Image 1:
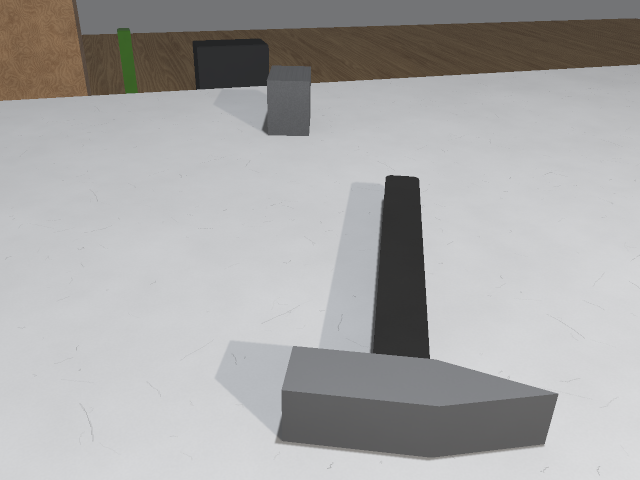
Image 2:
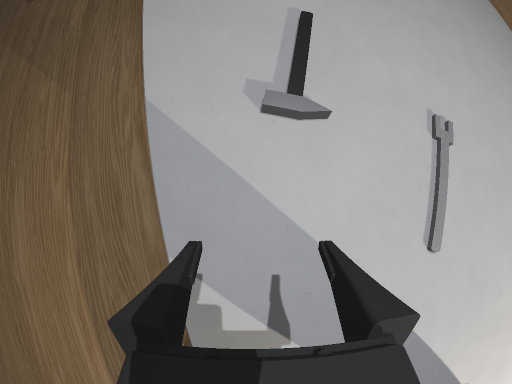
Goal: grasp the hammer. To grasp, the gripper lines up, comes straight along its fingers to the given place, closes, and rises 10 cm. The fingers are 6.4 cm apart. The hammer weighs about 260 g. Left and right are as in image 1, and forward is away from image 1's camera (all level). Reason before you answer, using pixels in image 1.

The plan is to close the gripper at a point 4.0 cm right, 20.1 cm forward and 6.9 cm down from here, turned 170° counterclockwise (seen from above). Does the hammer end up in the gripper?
Open fingertips: [322, 165] and [523, 176]
Their height above the table: 7.4 cm
Way in: clear.
Between the pads: nothing. They close 6.3 cm short of it.
Answer: No.
